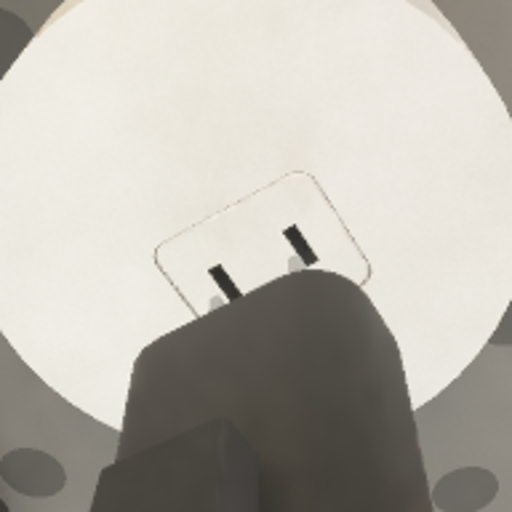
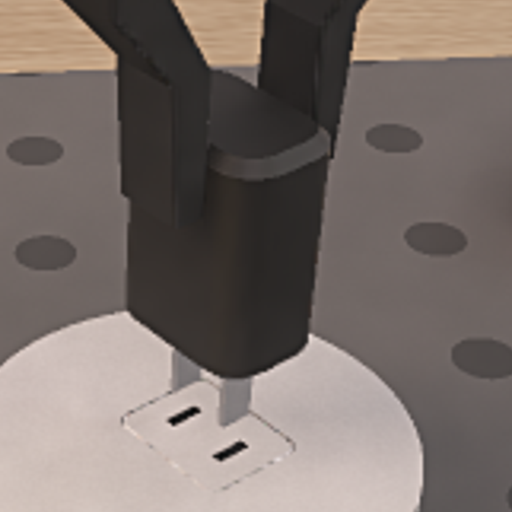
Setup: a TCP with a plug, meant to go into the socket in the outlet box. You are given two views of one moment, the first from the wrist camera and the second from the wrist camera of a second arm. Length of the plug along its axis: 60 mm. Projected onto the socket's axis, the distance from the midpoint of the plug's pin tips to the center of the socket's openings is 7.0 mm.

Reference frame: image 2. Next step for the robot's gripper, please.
It's lined up and straight, so slide it straight in.
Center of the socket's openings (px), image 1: (263, 265)
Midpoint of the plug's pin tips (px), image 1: (264, 291)
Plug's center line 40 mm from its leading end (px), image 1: (265, 495)
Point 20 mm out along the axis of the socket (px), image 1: (263, 345)
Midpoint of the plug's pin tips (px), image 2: (209, 403)
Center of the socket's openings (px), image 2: (207, 433)
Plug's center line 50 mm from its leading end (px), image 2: (227, 164)
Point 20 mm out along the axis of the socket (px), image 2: (213, 346)
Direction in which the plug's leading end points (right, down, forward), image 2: [0.01, 0.77, 0.63]
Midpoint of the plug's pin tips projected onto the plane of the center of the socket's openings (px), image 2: (207, 432)
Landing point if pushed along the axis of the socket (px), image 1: (264, 265)
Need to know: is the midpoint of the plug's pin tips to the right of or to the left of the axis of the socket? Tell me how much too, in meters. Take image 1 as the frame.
Right, 0.0002 m
